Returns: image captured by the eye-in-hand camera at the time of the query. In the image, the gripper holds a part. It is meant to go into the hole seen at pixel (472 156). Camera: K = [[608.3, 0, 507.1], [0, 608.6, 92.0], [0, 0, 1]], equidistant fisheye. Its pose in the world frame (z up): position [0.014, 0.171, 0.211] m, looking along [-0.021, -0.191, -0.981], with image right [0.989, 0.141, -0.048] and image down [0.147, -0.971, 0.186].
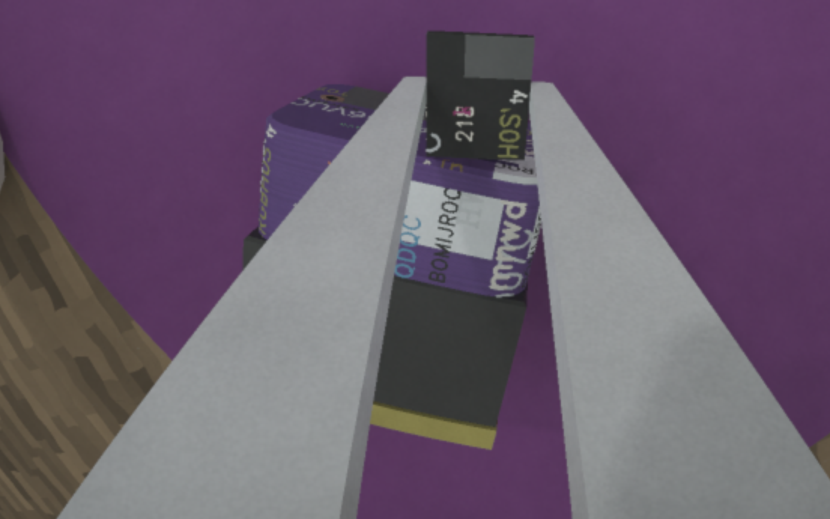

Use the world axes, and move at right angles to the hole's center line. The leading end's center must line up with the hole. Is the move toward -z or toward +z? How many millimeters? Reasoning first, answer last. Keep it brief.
Move to the right ≈ -0.8 mm, along [1.00, -0.06, -0.05]
Move away from the viewer ≈ 11.1 mm, along [-0.05, 0.00, -1.00]
z: -0.8 × -0.05 + 11.1 × -1.0 = -11.1 mm
=> -z, 11.1 mm
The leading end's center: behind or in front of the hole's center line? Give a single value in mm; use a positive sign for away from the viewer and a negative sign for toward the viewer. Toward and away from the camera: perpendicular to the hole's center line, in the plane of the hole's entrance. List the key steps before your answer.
Leading end at (475, 156), hole at (472, 156)
Gap along the axis ≈ 3.5 mm
Pushed straight in, it lands at (472, 170)
Its miss has a component of 13.5 px toward the viewer
Scale that way ≈ 1.22 px/mm
Offset = 13.5 / 1.22 = 11.1 mm
=> -11.1
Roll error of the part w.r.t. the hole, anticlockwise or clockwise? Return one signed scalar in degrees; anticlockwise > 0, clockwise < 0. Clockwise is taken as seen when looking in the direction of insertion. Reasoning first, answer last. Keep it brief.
Across its leading end, its midline runs from (426, 154) to (524, 158)
Matched to the hole, that would run from (427, 151) to (524, 161)
So it's rolled about 6° anticlockwise
=> +6
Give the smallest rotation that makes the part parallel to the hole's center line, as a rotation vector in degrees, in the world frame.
[-15, 1, -7]
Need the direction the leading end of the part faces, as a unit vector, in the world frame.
[0.06, -0.96, -0.26]
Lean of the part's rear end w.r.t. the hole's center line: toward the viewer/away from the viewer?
toward
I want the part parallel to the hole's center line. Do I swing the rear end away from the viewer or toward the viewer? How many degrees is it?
away, 15°
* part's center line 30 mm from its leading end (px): (480, 42)
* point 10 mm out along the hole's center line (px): (479, 120)
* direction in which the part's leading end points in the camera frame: [-0.06, 0.90, 0.44]
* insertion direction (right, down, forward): [-0.20, 0.96, 0.19]
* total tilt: 17°
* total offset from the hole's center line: 11.1 mm
